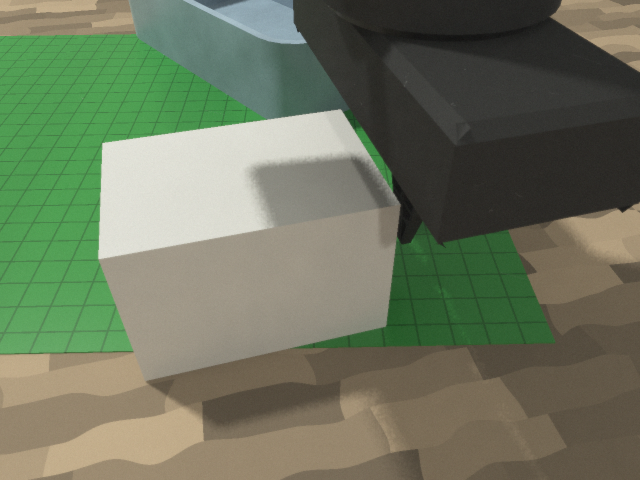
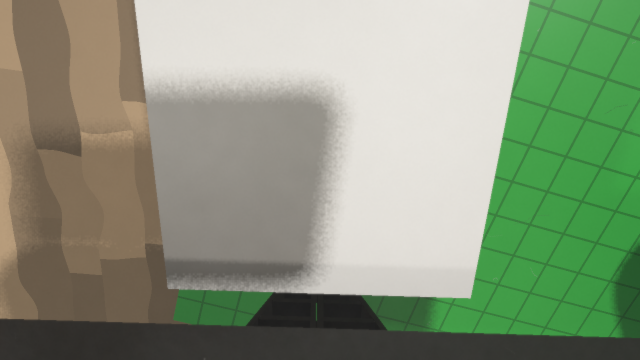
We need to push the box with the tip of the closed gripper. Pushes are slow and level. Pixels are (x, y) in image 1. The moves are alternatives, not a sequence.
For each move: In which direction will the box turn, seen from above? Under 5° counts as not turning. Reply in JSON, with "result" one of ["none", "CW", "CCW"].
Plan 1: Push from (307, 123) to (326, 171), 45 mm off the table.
{"result": "CW"}
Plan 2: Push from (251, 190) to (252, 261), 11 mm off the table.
{"result": "none"}
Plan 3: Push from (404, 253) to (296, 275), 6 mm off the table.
{"result": "none"}
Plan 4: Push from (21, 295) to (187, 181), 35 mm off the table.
{"result": "CW"}
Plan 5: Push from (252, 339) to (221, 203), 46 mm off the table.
{"result": "CW"}
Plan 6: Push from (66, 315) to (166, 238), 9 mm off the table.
{"result": "CW"}
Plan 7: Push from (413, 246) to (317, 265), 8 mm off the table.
{"result": "none"}
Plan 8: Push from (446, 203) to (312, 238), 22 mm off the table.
{"result": "none"}
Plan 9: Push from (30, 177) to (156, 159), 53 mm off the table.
{"result": "CW"}
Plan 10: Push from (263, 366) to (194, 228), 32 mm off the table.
{"result": "CW"}
